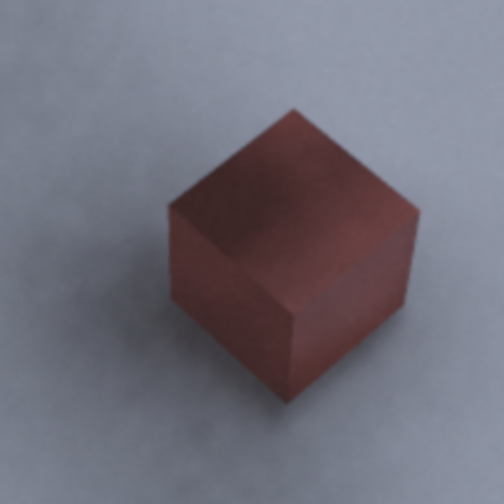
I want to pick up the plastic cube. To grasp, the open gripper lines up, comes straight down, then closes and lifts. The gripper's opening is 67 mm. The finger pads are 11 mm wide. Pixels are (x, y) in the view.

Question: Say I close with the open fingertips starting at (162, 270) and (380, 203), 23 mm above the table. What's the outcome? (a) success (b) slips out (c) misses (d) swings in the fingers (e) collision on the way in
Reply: a
